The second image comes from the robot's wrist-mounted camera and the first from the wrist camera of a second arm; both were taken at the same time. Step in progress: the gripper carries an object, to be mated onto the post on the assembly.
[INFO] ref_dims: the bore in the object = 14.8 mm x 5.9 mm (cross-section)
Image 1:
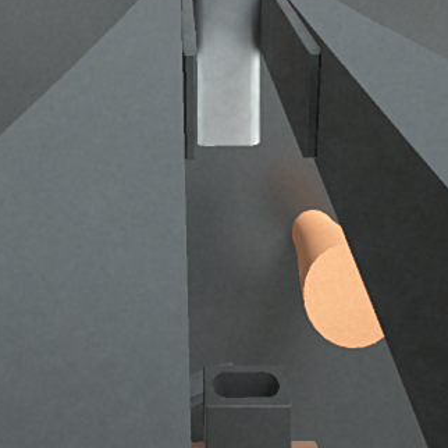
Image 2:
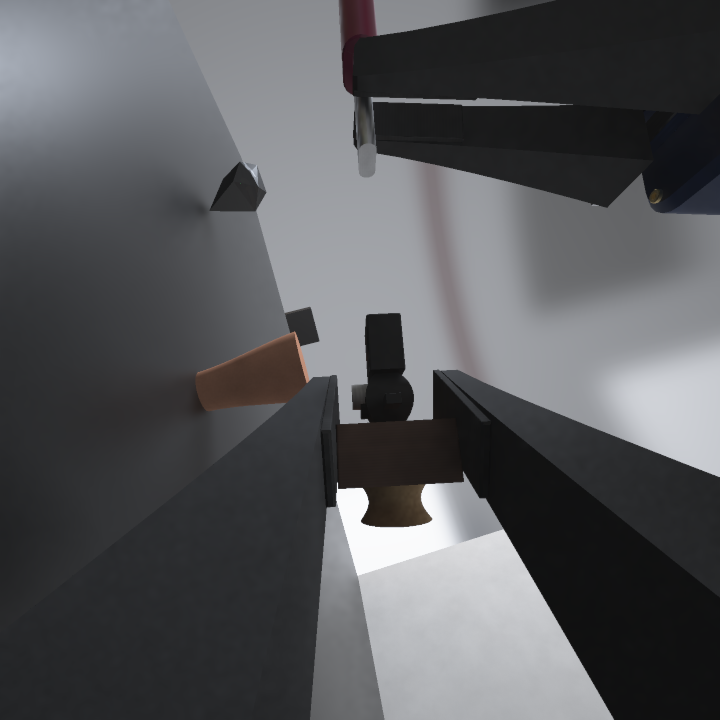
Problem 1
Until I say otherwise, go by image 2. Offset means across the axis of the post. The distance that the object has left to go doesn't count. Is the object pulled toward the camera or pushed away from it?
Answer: pushed
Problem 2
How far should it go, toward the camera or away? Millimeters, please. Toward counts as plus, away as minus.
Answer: +4.1 mm
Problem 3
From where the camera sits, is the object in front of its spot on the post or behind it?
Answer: behind
